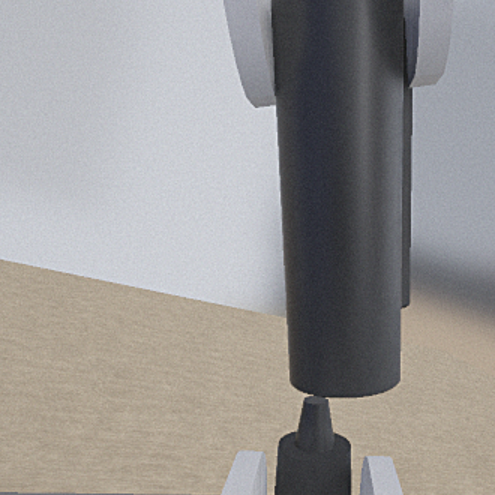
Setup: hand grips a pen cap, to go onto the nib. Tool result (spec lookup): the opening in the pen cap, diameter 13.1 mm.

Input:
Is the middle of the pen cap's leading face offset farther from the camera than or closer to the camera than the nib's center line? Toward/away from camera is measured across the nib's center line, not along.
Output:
closer
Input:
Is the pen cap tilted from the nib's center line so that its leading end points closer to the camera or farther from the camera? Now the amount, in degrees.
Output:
0 degrees
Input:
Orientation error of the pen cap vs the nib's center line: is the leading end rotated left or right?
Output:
right
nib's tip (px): (316, 399)
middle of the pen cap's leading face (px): (344, 380)
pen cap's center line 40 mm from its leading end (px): (338, 72)
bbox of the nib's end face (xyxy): [303, 395, 328, 404]
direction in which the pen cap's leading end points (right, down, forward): [0.04, 0.96, 0.27]
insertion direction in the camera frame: [-0.03, 0.96, 0.27]
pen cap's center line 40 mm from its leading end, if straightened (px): (359, 72)
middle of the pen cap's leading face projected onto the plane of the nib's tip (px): (343, 407)
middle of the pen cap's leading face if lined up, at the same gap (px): (317, 373)
